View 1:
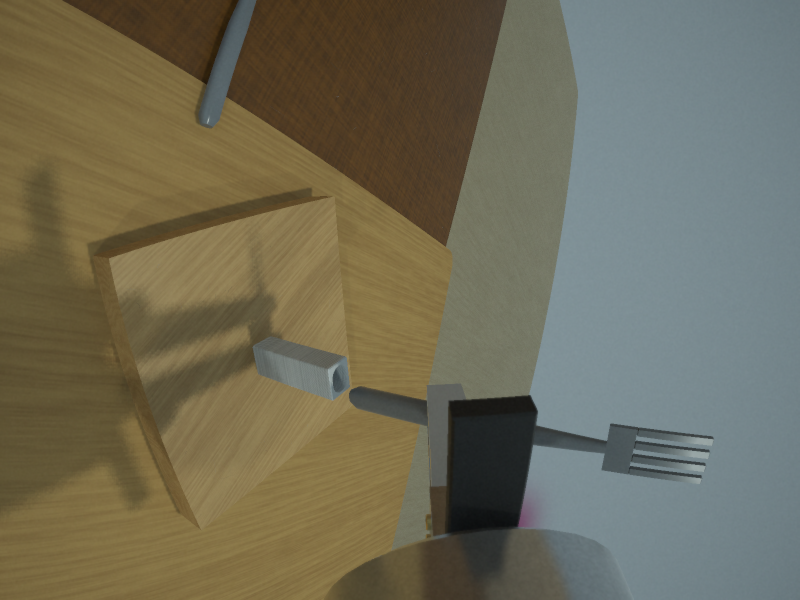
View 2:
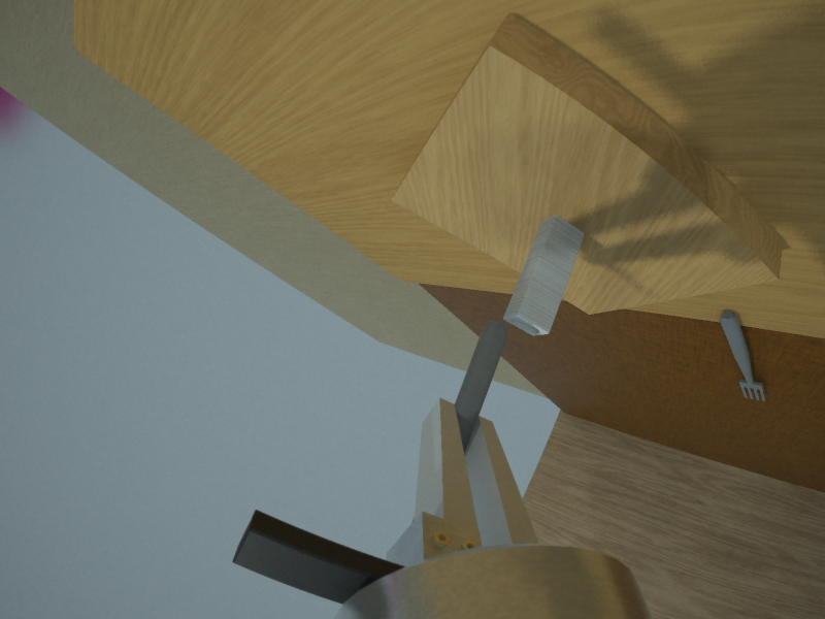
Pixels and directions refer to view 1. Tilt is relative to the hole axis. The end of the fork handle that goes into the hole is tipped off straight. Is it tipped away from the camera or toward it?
away
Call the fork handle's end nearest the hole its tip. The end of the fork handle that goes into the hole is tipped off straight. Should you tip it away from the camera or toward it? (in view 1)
toward
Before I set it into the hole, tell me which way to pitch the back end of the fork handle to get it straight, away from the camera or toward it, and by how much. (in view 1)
Away from the camera by 2°
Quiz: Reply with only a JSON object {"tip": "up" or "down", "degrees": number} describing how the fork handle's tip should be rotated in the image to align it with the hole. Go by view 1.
{"tip": "up", "degrees": 3}
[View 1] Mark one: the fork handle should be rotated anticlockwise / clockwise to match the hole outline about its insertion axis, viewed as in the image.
anticlockwise
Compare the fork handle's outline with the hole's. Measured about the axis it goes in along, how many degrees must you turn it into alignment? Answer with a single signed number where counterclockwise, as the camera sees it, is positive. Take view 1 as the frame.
+6 degrees
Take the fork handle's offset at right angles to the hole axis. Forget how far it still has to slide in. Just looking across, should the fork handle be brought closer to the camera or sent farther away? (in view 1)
closer
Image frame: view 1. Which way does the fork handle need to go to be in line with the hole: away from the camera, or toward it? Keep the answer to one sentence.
It needs to go toward the camera.
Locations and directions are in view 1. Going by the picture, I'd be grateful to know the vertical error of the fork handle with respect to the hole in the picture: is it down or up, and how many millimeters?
Down, 5.5 mm
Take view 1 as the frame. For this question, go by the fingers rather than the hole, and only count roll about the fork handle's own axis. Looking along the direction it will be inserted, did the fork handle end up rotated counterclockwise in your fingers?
No
